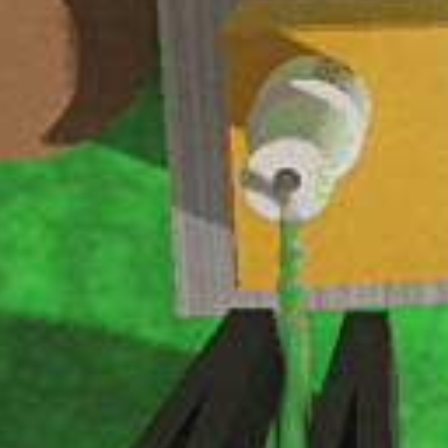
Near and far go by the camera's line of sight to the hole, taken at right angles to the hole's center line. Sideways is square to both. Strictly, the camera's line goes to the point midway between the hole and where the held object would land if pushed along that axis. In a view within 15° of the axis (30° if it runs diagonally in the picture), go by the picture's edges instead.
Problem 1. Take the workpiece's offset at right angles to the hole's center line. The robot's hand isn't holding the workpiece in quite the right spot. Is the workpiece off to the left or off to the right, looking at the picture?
It's off to the right.
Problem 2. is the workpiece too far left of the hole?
no
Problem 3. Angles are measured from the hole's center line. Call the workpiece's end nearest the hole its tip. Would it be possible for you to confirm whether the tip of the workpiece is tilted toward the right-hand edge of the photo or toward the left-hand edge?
It is tilted toward the left-hand edge.
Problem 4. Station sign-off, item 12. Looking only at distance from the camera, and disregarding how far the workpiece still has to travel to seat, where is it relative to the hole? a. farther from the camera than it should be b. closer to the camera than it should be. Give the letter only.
a
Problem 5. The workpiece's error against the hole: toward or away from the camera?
Away
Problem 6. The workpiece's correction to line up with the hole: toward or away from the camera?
Toward
